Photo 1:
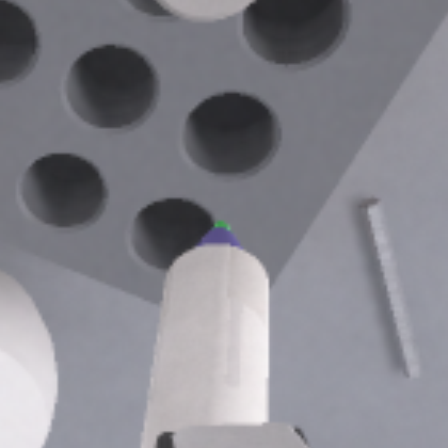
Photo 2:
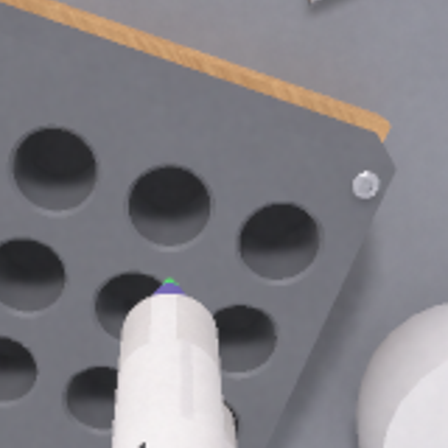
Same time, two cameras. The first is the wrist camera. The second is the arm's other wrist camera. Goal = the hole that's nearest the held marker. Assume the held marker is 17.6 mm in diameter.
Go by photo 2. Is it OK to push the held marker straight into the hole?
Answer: Yes. It's lined up and straight, so slide it straight in.
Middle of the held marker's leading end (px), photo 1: (221, 224)
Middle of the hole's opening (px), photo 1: (228, 136)
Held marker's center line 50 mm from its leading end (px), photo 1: (209, 373)
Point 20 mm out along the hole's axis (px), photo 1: (225, 177)
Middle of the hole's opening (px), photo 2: (169, 209)
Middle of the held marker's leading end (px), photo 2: (169, 282)
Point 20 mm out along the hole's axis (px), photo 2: (169, 243)
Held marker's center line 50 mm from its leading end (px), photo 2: (169, 414)
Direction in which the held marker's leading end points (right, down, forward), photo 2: [0.00, -0.56, 0.83]
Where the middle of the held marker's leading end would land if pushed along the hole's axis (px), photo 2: (169, 209)
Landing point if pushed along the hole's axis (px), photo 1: (228, 136)
